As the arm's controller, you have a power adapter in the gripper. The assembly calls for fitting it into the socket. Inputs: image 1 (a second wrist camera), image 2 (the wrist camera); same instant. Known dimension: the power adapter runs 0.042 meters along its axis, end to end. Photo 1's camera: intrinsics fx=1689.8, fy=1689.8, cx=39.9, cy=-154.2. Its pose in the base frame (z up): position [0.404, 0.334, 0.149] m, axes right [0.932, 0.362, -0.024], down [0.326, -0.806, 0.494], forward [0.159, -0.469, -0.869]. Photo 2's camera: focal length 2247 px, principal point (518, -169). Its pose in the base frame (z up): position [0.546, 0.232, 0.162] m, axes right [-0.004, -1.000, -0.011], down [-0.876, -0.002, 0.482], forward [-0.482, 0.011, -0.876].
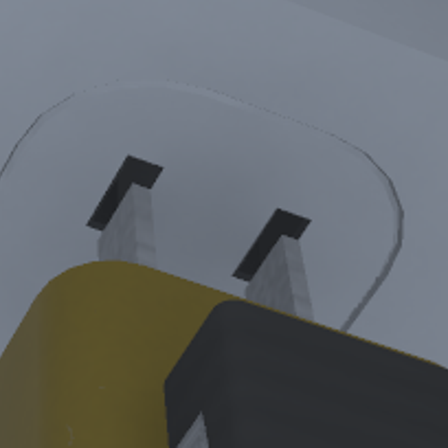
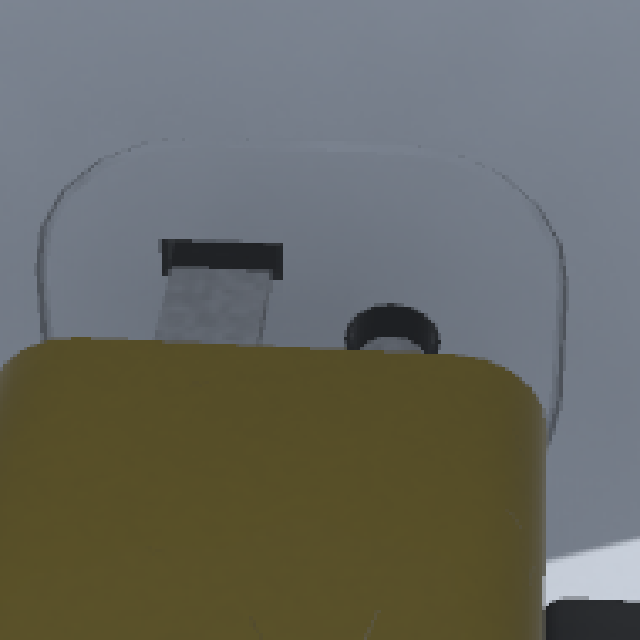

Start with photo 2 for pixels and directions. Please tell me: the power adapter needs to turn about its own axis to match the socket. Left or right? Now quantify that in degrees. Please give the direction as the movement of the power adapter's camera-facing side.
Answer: left, 0.4°
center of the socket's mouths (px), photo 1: (170, 267)
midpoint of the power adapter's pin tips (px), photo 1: (169, 282)
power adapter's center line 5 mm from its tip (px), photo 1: (173, 329)
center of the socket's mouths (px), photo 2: (303, 338)
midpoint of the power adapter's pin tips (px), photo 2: (302, 355)
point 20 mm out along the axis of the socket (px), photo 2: (270, 572)
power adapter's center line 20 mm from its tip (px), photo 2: (265, 589)
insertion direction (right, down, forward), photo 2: [0.01, -0.48, 0.88]
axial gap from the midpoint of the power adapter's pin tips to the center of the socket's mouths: 1.6 mm
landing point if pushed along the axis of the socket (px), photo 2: (304, 339)
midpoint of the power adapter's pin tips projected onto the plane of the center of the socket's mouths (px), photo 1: (168, 268)
